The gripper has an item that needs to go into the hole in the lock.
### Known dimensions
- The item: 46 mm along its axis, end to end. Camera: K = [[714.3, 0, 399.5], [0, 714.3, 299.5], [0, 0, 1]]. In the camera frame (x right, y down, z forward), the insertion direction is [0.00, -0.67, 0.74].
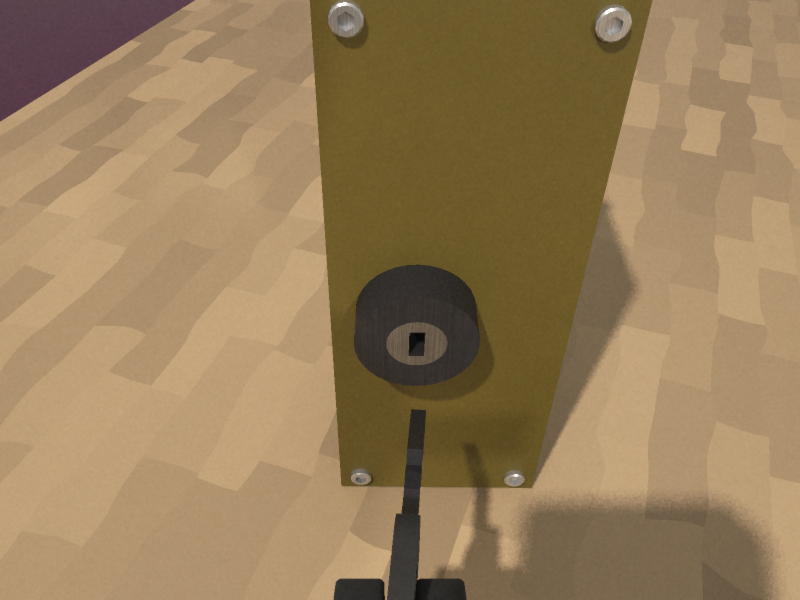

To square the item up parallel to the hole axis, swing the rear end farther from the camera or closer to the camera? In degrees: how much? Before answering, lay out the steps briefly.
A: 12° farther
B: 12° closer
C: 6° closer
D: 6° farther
If it were straight, the item would be seen about 51° from end-on
It's seen about 57° from end-on
Its rear end leans 57 - 51 = 6° farther from the camera, so its tip points closer to the camera
Final answer: C

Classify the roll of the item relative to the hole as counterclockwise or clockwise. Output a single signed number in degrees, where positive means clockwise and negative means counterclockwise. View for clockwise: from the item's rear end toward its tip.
-1

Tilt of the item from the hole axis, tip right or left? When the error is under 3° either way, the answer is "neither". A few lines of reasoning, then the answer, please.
Tip at (418, 412)
30 mm back along its center line: (405, 574)
If it were straight, that would be at (422, 565)
The difference has a component of 17.6 px left
At about 6.43 px/mm, that's 17.6 / 6.43 = 2.7 mm
Its rear end leans asin(2.7 / 30) = 5° that way, so its tip points right
Final answer: right

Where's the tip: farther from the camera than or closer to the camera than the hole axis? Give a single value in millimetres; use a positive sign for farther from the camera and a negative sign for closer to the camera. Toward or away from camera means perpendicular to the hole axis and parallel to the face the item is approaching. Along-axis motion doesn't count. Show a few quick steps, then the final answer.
Tip at (418, 412), hole at (416, 344)
Gap along the axis ≈ 17.0 mm
Pushed straight in, it lands at (416, 346)
Its miss has a component of 2.5 px farther from the camera
Scale that way ≈ 3.46 px/mm
Offset = 2.5 / 3.46 = 0.7 mm
Final answer: 0.7
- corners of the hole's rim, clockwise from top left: (409, 332), (425, 332), (424, 355), (408, 355)
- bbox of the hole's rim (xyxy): [408, 332, 425, 355]
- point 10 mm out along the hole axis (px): (417, 381)
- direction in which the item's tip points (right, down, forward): [0.09, -0.74, 0.66]
